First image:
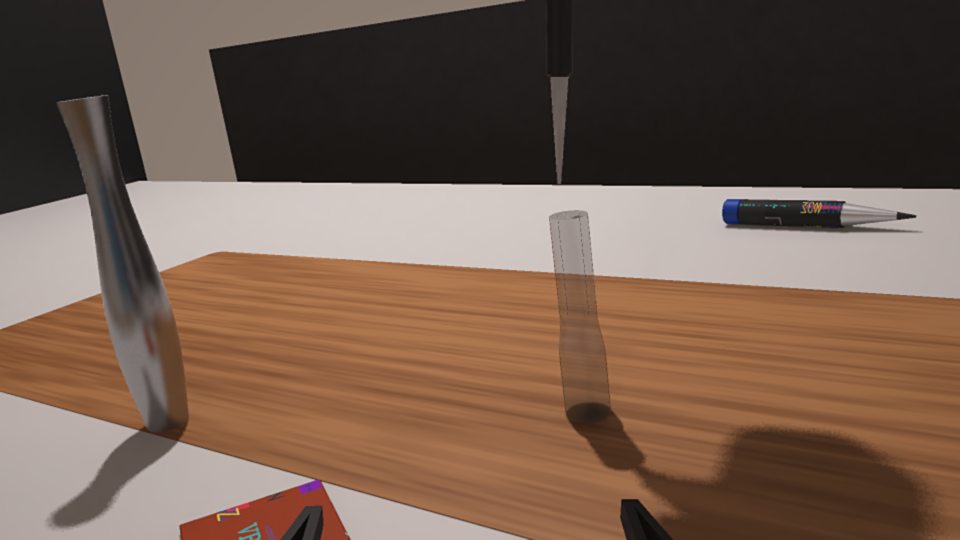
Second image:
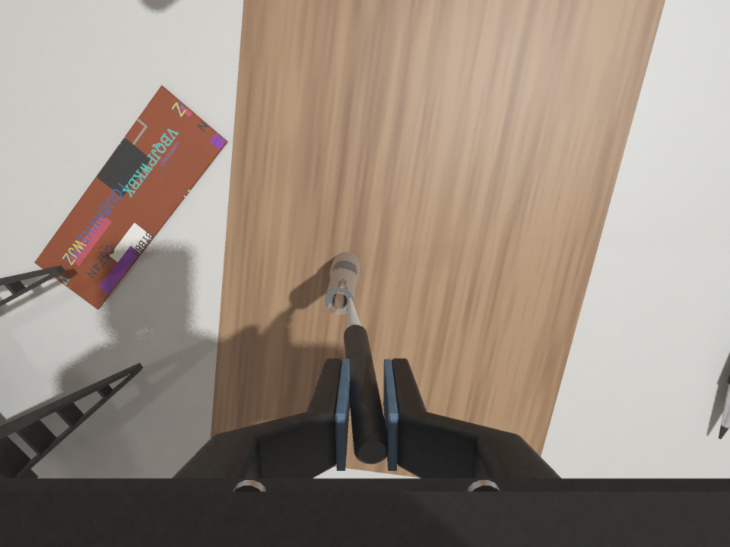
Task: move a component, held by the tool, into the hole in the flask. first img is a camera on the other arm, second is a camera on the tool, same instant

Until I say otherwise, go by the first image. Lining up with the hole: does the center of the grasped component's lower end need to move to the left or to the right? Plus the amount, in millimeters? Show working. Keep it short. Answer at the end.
Leading end at (559, 183), hole at (568, 215)
Gap along the axis ≈ 9.3 mm
Pushed straight in, it lands at (562, 211)
Its miss has a component of 5.8 px to the left
Scale that way ≈ 3.07 px/mm
Offset = 5.8 / 3.07 = 1.9 mm
Answer: right, 1.9 mm
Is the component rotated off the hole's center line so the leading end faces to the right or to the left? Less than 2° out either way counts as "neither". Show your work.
Leading end at (559, 183)
50 mm back along its center line: (559, 25)
If it were straight, that would be at (542, 26)
The difference has a component of 16.5 px to the right
At about 3.23 px/mm, that's 16.5 / 3.23 = 5.1 mm
Its rear end leans asin(5.1 / 50) = 6° that way, so its leading end points to the left
Answer: left
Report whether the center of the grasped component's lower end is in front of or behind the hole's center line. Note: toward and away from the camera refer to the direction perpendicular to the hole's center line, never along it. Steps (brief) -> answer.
The first image: leading end at (559, 183), hole at (568, 215)
The second image: leading end at (350, 298), hole at (339, 301)
Let g be the gap along the axis, d the offset away from the first image's camera, and s the offset to the right in the first image
s ≈ -1.9 mm
In the first image it looks 10.5 mm out along the axis: 0.97 g + 0.23 d = 10.5
In the second image it looks 4.2 mm across the axis (right is positive): 0.85 d + 0.53 s = 4.2
Solving: g = 9.4 mm, d = 6.1 mm
Answer: behind
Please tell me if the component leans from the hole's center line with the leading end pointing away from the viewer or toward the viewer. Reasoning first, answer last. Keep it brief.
If it were straight, the component would be seen about 79° from end-on
It's seen about 82° from end-on
Its rear end leans 82 - 79 = 3° away from the viewer, so its leading end points toward the viewer
Answer: toward
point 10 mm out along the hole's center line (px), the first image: (565, 184)
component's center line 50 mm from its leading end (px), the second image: (358, 356)
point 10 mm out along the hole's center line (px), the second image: (337, 308)
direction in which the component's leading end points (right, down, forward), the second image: [-0.09, -0.32, 0.94]
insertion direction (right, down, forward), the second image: [0.00, -0.24, 0.97]
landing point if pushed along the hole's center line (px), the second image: (350, 292)
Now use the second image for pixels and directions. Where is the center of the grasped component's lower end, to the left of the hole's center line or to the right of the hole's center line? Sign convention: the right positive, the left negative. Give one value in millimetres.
+4.4
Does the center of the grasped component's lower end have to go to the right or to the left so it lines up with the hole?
left
